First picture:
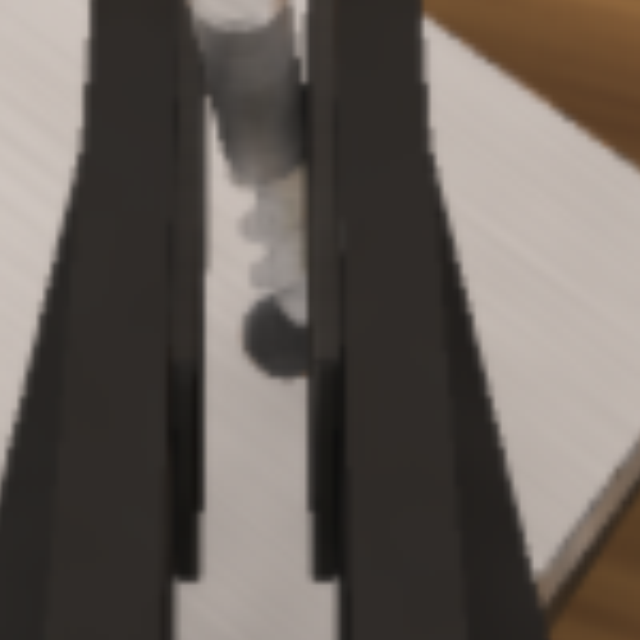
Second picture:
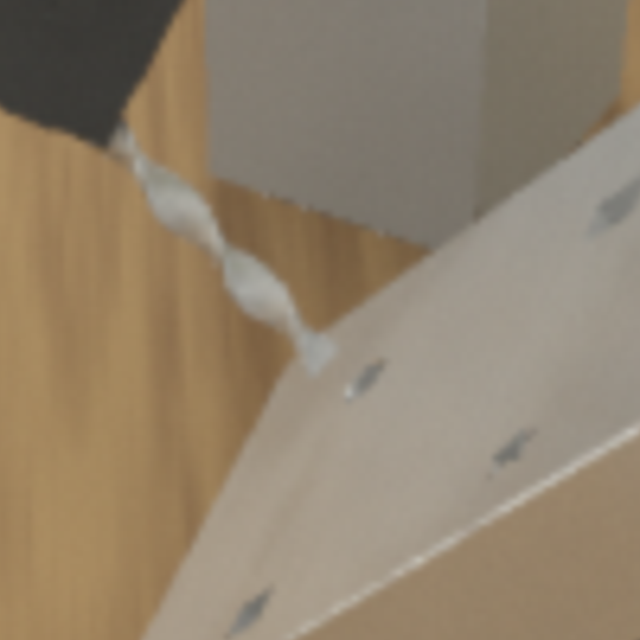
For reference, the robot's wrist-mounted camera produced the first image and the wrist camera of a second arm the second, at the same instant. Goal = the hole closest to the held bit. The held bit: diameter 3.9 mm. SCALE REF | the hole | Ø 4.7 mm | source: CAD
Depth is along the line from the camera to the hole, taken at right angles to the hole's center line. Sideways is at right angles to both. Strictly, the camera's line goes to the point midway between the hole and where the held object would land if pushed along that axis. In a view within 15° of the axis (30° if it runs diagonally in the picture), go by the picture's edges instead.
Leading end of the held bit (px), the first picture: [290, 289]
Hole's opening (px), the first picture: [287, 332]
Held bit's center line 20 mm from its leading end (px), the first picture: [273, 189]
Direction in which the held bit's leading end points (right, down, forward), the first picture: [0.05, 0.41, 0.91]
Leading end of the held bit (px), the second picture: [324, 361]
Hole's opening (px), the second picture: [365, 380]
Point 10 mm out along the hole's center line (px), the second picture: [282, 301]
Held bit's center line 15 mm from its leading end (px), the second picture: [205, 236]
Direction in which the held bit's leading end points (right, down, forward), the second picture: [0.68, 0.65, 0.33]
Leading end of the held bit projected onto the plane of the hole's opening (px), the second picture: [354, 390]
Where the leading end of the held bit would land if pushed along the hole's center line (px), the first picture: [289, 309]
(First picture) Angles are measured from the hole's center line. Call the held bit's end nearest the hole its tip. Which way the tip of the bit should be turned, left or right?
It should be turned to the left.
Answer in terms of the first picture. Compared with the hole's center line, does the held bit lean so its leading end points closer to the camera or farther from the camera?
Farther
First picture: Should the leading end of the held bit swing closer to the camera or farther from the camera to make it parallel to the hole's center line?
Closer
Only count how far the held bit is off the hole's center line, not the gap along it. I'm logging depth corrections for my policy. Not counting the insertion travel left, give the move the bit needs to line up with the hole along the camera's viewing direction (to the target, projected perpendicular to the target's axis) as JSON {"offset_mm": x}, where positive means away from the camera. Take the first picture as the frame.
{"offset_mm": -1.3}
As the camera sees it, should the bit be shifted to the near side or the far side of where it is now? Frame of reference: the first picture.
the near side
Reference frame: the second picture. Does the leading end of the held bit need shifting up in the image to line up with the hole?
Yes
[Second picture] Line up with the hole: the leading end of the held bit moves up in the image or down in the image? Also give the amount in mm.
1.2 mm up
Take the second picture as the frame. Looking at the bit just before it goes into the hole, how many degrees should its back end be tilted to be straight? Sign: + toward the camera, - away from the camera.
-3°
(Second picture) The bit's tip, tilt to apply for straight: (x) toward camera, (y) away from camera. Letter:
x
